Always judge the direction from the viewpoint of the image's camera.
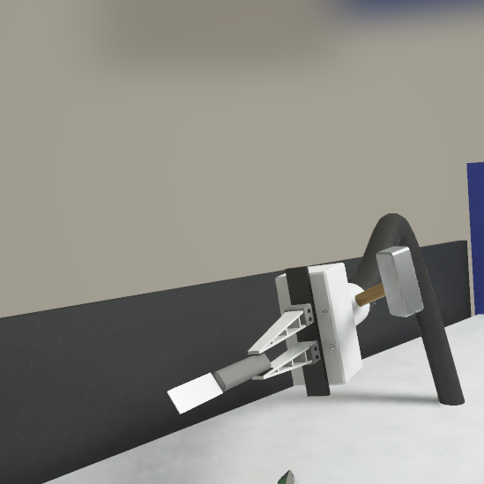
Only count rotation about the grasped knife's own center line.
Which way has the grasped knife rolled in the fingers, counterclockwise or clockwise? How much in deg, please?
Counterclockwise, 31°
